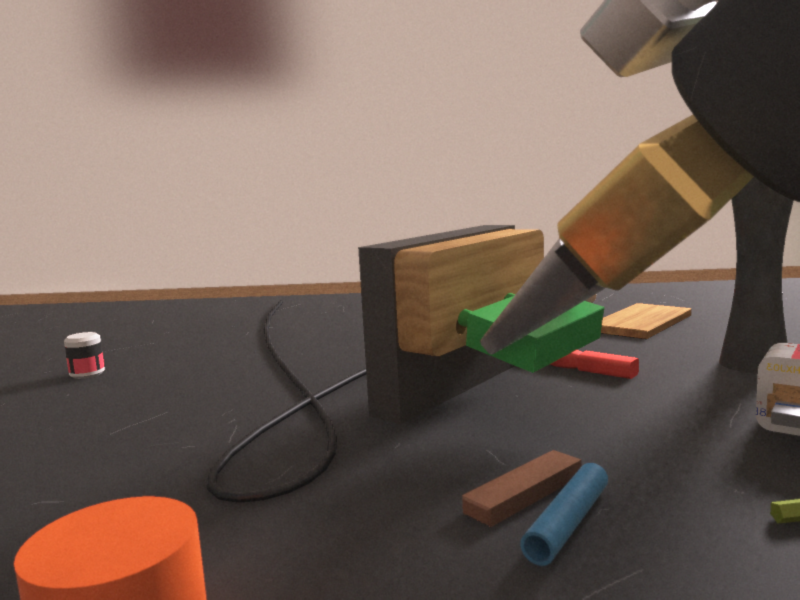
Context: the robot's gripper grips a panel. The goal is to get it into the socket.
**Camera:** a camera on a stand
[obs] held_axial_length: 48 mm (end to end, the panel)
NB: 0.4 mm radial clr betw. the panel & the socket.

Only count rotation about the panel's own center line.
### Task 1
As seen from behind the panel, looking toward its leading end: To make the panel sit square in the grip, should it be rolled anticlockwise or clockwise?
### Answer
Anticlockwise

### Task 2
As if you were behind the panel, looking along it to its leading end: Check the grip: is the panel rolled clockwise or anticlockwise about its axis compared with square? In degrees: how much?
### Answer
Clockwise, 6 degrees

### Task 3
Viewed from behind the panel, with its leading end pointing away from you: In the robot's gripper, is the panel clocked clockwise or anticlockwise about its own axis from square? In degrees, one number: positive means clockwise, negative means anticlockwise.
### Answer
+6
